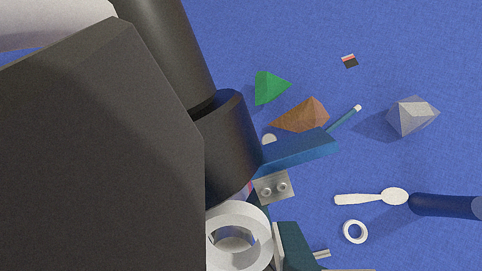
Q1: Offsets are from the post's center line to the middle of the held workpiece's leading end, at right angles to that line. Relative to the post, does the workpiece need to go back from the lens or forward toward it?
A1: Back from the lens, 17 mm.
